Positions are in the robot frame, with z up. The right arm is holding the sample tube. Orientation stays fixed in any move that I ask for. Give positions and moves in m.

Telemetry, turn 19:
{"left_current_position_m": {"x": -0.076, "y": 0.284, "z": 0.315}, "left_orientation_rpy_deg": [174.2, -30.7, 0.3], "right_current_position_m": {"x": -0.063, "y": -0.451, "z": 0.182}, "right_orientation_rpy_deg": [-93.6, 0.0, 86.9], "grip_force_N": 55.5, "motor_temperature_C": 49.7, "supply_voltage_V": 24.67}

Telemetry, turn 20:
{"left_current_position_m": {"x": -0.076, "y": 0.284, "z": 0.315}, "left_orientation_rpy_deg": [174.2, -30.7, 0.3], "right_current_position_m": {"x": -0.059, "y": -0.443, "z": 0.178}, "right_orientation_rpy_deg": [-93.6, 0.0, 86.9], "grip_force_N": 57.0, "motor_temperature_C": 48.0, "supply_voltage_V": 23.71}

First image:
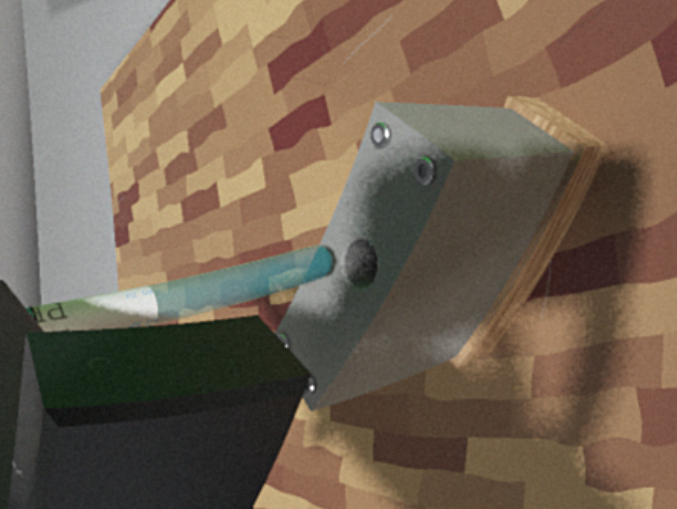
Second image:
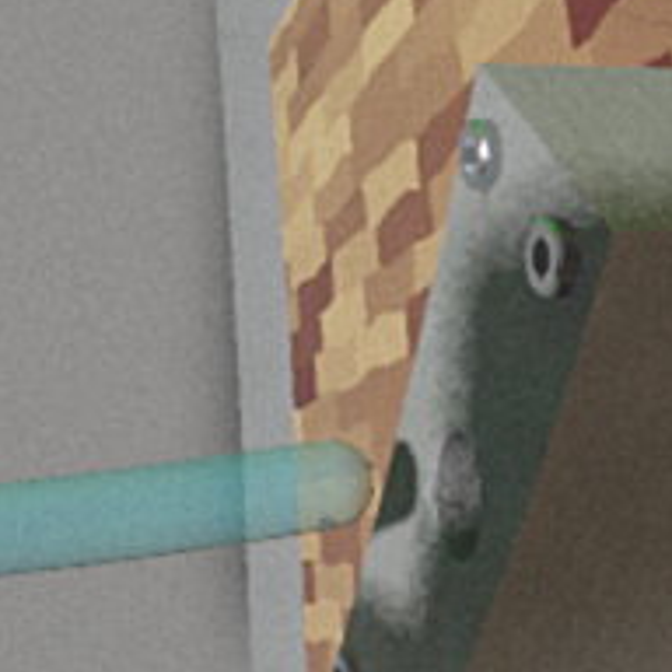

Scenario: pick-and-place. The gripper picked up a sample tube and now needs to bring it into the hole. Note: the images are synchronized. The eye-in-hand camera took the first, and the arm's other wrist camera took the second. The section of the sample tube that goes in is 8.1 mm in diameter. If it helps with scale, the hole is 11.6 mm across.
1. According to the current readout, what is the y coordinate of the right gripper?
-0.443 m

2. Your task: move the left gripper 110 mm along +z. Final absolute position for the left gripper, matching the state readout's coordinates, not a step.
{"x": -0.076, "y": 0.284, "z": 0.425}
